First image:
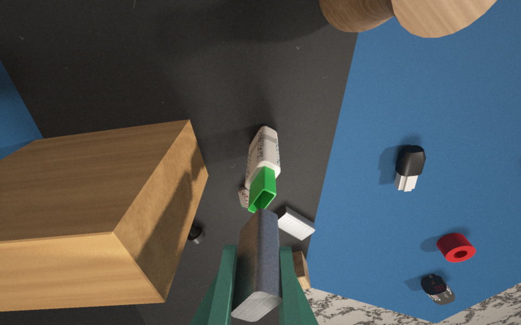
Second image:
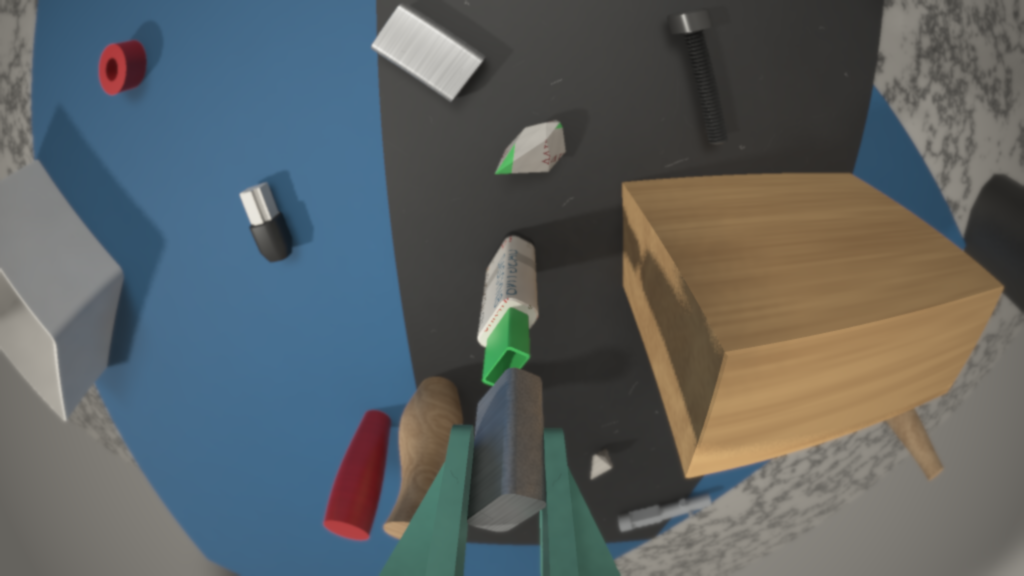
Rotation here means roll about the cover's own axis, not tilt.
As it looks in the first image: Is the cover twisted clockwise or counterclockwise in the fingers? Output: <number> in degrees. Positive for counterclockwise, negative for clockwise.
-28.5
